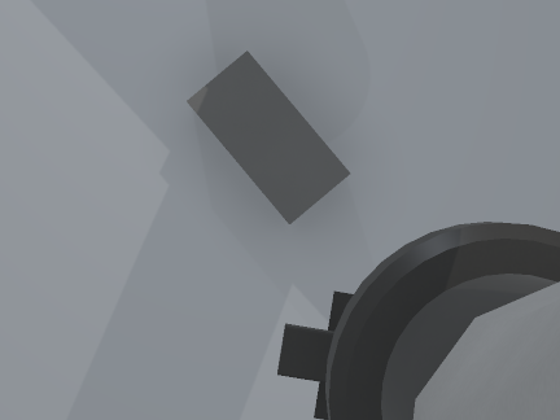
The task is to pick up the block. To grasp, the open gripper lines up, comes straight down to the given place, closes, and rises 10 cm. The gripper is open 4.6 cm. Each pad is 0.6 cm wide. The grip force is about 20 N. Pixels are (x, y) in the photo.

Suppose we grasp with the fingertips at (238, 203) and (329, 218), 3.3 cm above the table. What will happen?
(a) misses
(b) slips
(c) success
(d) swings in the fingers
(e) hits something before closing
b
